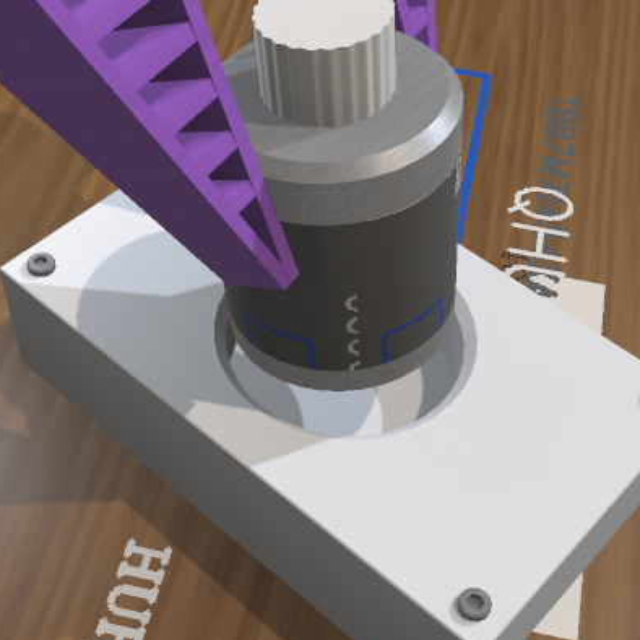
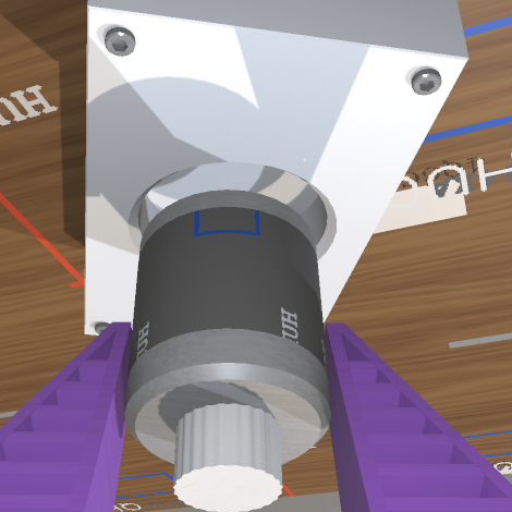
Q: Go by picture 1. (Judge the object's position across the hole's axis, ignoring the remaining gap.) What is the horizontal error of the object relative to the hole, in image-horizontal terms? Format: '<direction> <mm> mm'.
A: left 1 mm
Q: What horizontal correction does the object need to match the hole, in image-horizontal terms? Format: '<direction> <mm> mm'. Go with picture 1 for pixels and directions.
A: right 1 mm
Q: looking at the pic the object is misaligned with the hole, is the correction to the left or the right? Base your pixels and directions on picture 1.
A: to the right
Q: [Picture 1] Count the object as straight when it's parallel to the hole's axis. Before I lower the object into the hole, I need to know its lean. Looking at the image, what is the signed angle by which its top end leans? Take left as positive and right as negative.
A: 7°
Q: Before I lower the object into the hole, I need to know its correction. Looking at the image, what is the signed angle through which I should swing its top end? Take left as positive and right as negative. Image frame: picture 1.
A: -7°
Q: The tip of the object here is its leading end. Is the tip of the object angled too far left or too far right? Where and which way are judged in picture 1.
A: Too far right
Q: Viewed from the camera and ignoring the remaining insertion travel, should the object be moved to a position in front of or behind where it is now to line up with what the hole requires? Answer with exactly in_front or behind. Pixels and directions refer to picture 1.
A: behind
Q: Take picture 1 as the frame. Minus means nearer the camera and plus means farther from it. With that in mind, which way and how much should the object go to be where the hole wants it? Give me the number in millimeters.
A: +1 mm
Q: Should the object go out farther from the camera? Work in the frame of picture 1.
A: Yes
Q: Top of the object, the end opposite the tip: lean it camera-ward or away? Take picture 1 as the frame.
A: Camera-ward
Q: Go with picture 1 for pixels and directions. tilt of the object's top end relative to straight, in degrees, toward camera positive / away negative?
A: -4°
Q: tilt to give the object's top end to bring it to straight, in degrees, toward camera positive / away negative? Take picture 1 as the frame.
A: +4°
